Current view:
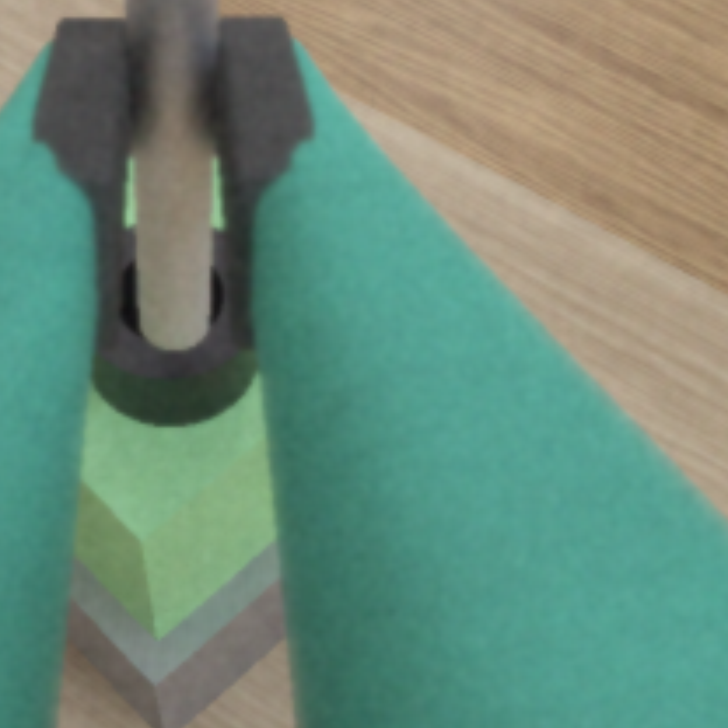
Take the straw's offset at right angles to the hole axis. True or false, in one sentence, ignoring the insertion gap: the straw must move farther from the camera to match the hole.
True, it must move farther from the camera.

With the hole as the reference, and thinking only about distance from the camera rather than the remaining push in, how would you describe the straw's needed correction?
Further from the camera

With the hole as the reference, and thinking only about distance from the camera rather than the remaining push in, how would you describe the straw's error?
Closer to the camera than the target

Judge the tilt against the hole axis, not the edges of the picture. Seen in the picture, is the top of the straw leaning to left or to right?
right

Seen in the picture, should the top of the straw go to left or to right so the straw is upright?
left

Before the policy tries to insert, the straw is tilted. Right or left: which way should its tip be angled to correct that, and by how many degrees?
Right, 2 degrees
